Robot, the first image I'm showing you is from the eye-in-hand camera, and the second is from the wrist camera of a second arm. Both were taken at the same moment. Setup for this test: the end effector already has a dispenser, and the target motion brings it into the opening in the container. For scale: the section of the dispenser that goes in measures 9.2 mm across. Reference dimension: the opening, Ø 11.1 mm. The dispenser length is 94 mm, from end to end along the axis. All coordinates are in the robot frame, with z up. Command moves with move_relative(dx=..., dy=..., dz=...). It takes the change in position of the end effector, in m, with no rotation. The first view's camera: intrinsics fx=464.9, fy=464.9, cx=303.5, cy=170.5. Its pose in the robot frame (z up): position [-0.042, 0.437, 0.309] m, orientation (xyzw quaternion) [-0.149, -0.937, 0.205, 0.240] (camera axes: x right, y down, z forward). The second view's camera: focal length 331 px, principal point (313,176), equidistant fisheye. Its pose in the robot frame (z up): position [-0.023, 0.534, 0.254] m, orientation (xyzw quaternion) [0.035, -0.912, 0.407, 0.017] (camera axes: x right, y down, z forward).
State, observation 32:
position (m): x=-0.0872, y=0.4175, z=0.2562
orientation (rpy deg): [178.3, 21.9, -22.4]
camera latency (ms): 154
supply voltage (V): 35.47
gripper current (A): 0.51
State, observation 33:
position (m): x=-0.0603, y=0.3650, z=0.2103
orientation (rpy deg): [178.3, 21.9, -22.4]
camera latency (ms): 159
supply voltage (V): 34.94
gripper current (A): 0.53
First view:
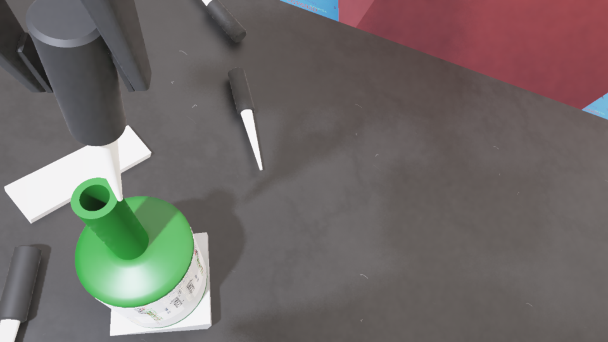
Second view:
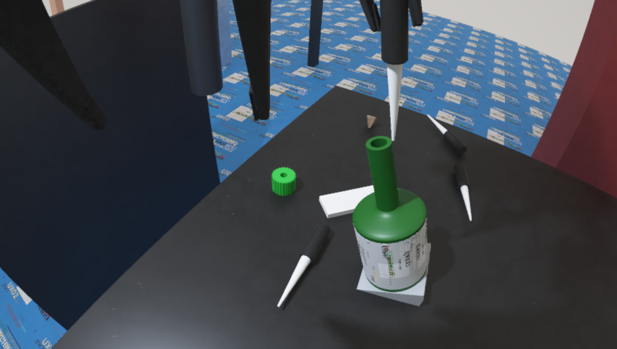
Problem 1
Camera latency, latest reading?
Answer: 159 ms
